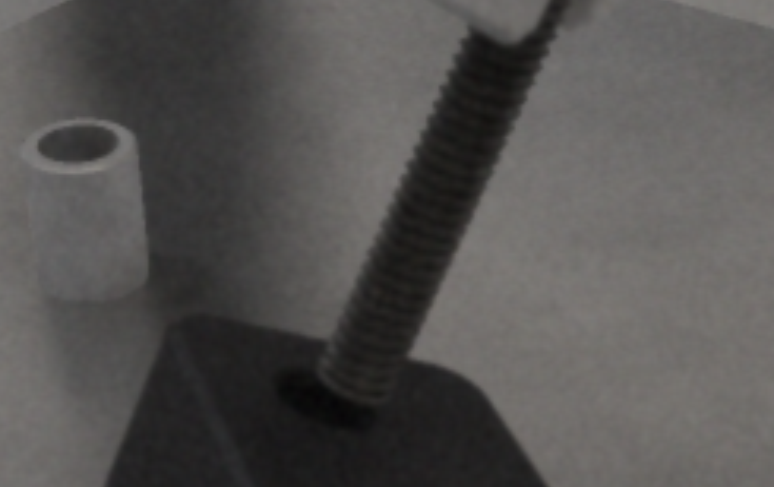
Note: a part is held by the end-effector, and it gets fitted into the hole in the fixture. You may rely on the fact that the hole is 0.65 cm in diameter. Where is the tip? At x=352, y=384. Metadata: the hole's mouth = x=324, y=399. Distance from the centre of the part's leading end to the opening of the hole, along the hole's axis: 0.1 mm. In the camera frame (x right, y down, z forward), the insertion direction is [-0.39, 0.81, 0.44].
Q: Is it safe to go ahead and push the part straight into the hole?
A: No. Shift the part 1 mm left and 4 mm towards the camera. Then push it straight in.
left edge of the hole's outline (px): x=282, y=380
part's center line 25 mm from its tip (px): x=490, y=78
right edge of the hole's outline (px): x=365, y=418
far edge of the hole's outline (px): x=332, y=382
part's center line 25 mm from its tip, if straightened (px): x=490, y=78
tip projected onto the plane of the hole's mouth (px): x=351, y=386
